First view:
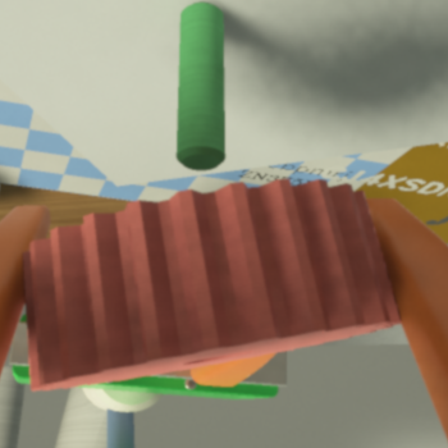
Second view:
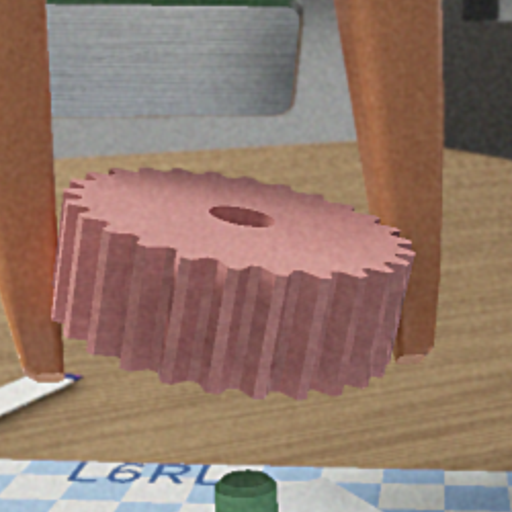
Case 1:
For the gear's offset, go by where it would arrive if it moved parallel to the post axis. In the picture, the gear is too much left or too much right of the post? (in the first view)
Too much left
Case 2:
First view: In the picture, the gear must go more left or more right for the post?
More right
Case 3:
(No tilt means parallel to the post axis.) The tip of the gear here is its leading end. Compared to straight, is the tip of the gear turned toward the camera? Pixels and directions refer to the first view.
Yes
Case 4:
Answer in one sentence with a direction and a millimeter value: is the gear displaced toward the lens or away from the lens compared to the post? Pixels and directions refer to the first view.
It is displaced 16 mm toward the lens.
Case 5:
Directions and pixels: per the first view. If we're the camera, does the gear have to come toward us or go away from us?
away from us
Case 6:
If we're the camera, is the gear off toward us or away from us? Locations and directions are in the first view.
toward us
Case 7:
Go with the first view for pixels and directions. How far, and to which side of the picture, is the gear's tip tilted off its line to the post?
11° to the left
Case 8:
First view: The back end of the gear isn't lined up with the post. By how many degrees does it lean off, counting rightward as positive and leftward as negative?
+11°
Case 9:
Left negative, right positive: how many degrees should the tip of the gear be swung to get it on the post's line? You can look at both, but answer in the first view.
11°
